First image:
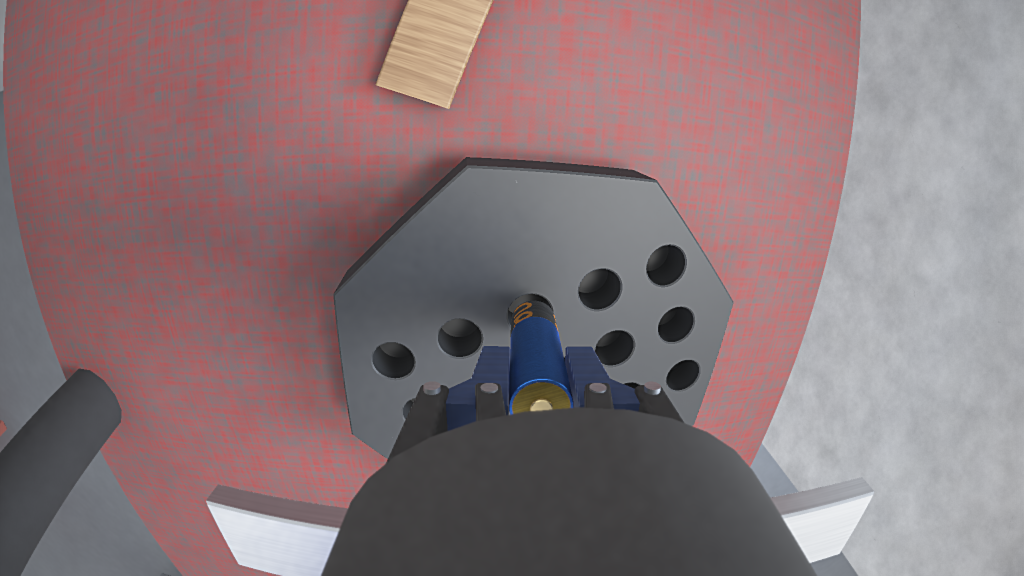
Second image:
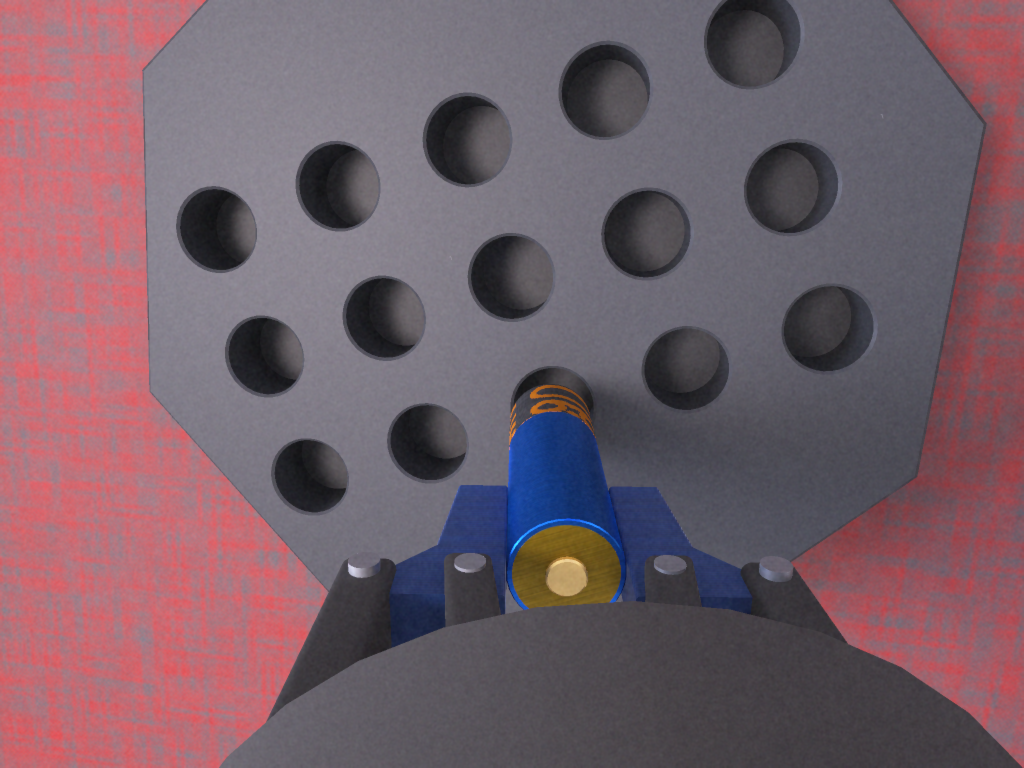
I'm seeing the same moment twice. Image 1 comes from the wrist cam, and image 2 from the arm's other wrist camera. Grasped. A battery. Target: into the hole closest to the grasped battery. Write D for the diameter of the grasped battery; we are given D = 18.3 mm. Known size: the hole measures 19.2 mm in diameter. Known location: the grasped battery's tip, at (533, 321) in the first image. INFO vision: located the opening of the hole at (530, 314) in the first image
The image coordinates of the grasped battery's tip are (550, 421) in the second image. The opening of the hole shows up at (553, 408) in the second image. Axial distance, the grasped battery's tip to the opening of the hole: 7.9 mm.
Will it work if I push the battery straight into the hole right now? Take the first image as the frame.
Not yet. Tilt the battery's tail end 5° right and 8° away from the camera, pivoting on its tip. Shift the battery 1.1 mm away from the camera. Then push it straight in.
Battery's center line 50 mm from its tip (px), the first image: (538, 381)
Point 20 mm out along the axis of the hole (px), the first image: (537, 338)
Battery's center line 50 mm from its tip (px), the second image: (561, 526)
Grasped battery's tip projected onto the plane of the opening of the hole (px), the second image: (552, 412)
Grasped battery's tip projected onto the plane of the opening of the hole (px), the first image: (530, 312)
